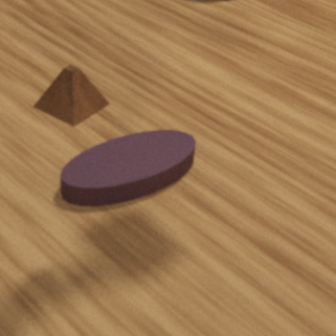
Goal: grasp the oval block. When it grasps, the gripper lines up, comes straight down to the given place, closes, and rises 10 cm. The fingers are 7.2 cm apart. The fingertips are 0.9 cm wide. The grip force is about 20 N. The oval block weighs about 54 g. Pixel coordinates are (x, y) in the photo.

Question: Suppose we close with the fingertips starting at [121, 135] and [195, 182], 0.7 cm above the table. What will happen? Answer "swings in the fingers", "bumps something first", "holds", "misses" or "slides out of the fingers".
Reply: holds
